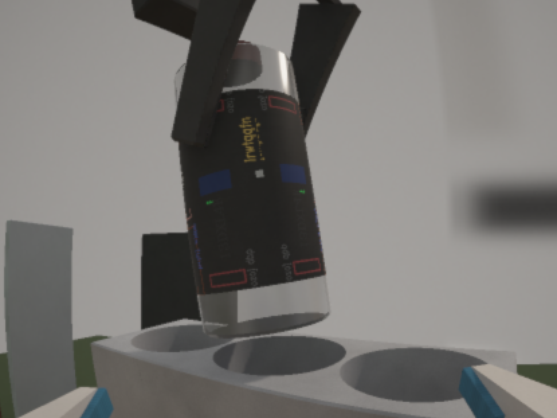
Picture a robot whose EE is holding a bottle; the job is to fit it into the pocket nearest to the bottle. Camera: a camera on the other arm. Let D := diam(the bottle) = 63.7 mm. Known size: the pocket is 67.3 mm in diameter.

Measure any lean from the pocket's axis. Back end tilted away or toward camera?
away
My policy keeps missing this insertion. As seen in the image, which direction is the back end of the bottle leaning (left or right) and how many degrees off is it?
Left, 6 degrees
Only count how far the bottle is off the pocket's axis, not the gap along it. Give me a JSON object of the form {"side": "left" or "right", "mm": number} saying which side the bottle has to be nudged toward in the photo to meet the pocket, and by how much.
{"side": "right", "mm": 5}
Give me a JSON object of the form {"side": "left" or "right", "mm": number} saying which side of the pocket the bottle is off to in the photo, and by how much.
{"side": "left", "mm": 5}
